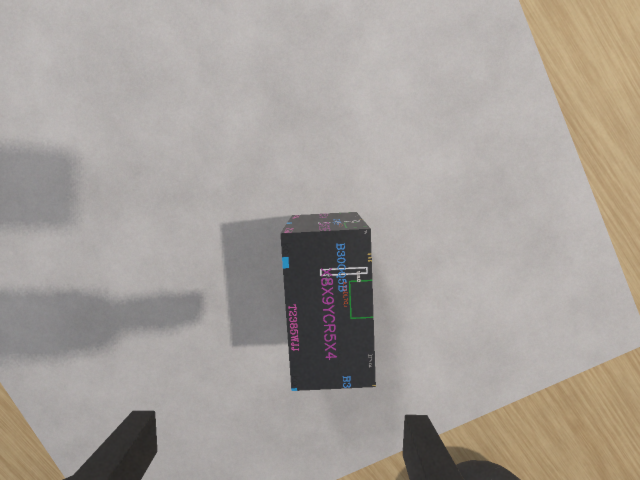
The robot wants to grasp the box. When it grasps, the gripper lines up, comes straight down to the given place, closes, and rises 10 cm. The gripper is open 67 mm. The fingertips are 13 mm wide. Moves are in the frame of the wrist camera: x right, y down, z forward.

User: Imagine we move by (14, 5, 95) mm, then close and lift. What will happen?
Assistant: The fingers miss it, and close on air.

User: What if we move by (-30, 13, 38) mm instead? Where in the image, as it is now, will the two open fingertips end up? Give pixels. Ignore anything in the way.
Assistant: (114, 418) and (298, 421)

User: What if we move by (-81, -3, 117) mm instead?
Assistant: (95, 328) and (216, 330)
